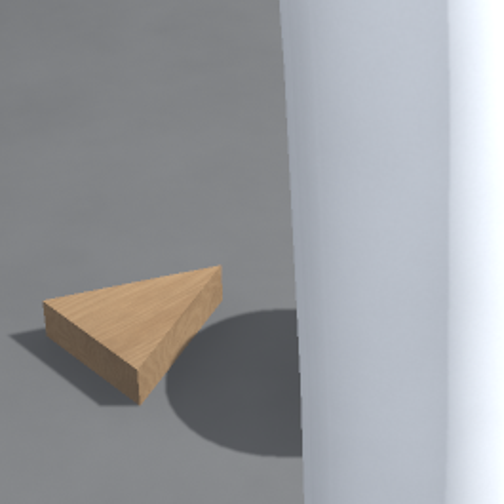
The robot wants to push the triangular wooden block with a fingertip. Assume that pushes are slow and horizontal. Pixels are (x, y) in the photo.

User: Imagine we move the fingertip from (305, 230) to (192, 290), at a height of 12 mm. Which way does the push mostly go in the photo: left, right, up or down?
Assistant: left

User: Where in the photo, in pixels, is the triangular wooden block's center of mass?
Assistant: (135, 328)

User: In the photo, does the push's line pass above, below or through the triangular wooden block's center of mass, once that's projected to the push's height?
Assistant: Through it

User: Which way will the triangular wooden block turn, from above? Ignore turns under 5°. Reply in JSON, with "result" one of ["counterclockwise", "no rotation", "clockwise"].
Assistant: {"result": "no rotation"}
